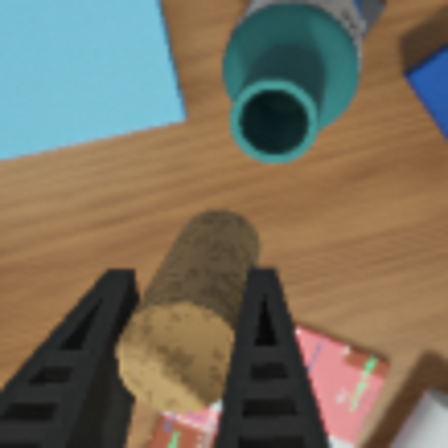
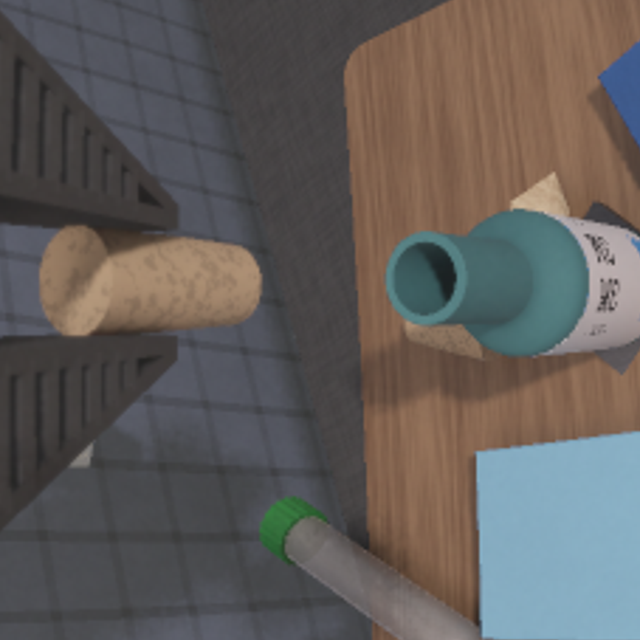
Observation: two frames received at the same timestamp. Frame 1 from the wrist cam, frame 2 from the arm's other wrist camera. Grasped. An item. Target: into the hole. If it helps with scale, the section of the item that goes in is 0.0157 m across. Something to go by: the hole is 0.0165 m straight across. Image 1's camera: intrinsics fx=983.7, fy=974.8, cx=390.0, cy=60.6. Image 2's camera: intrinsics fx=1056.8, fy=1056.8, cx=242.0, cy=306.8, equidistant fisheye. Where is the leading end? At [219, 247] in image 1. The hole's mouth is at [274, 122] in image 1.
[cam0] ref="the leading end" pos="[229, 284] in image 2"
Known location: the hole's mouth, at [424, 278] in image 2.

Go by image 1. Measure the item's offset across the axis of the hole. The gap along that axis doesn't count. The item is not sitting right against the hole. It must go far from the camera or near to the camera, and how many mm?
Near to the camera, by 1.7 mm.
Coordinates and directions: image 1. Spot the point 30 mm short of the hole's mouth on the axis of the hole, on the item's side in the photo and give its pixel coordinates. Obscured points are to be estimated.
[259, 165]
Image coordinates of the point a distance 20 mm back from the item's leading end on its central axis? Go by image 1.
[199, 304]
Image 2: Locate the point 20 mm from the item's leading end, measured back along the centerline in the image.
[147, 282]
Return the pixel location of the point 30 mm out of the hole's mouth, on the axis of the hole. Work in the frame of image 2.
[348, 275]
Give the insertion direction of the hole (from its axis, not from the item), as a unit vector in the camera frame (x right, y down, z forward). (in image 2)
[0.64, 0.00, 0.77]
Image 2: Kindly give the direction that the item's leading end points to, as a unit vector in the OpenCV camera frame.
[0.64, 0.00, 0.77]
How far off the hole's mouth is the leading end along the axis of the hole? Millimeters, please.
67.5 mm
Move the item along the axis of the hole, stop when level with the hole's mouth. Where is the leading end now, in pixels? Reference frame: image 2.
[427, 290]
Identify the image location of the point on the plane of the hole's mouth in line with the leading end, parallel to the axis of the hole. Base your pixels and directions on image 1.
[263, 125]
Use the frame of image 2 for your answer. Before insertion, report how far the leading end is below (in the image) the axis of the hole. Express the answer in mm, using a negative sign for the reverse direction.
2.6
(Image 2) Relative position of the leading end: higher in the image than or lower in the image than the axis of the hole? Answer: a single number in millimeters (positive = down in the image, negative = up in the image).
2.6
